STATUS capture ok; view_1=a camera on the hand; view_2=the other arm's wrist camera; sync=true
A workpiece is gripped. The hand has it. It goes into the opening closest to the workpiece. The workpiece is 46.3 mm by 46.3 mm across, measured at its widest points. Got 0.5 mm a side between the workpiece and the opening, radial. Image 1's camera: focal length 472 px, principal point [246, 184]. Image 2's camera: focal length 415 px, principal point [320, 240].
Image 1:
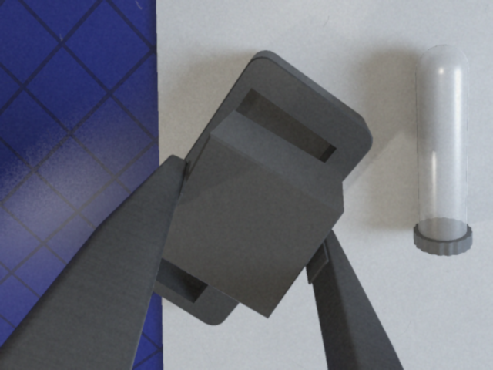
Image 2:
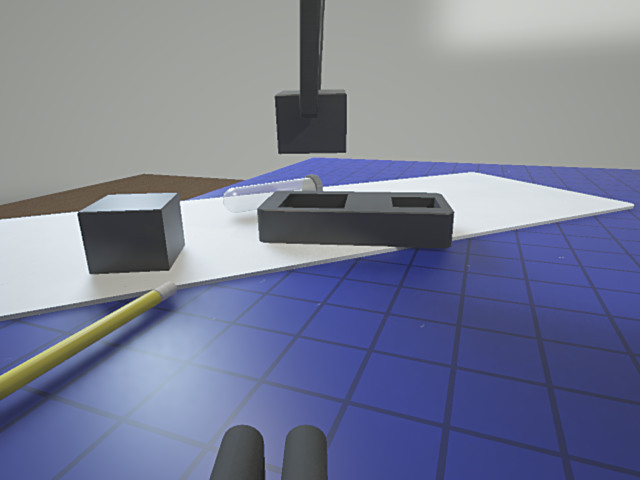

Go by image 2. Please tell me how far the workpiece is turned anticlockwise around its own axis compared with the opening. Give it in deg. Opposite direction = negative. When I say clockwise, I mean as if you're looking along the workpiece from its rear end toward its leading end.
5.7
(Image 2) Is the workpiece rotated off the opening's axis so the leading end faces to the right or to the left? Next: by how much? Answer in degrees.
Right, 0.7 degrees
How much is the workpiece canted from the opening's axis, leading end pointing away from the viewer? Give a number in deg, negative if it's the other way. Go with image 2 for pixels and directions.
4.3
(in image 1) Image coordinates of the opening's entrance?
[264, 158]
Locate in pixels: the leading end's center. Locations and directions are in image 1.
[258, 190]
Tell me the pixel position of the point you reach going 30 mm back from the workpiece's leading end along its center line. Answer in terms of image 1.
[244, 222]
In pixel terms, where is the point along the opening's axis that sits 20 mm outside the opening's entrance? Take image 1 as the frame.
[261, 174]
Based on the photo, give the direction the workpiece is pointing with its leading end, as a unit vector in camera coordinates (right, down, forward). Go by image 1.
[0.17, -0.33, 0.93]
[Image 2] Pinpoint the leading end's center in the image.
[313, 147]
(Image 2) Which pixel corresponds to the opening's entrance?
[315, 200]
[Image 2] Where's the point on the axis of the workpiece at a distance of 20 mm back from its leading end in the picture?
[312, 119]
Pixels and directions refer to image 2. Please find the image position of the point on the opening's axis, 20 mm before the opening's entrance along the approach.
[314, 173]
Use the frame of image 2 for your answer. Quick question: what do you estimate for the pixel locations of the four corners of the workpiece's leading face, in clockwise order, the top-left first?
[285, 142], [343, 141], [345, 153], [279, 154]
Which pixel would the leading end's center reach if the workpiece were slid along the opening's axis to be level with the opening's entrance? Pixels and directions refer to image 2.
[314, 200]
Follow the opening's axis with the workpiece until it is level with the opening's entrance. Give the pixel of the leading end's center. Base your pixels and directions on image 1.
[265, 157]
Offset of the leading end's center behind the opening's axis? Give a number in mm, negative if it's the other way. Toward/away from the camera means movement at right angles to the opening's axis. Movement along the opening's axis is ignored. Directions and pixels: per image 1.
-0.5
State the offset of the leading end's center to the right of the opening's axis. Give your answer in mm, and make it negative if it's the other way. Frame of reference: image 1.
0.2
